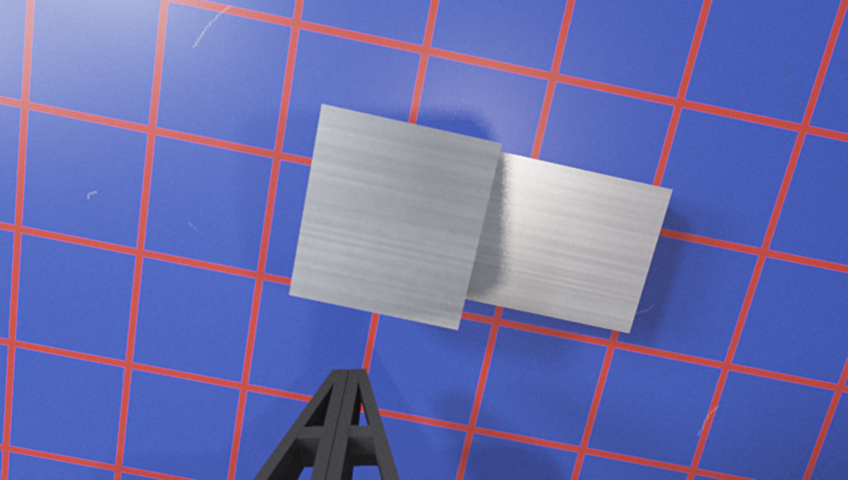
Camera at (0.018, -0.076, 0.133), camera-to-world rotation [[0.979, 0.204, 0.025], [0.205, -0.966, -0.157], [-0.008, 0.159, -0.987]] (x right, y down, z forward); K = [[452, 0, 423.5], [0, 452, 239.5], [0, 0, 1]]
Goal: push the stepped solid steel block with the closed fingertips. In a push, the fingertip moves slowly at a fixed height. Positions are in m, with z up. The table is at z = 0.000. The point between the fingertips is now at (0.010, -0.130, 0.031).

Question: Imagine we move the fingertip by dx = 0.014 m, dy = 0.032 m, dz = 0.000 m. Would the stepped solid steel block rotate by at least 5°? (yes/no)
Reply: no

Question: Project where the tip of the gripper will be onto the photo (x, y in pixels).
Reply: (435, 265)

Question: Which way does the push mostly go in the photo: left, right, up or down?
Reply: up
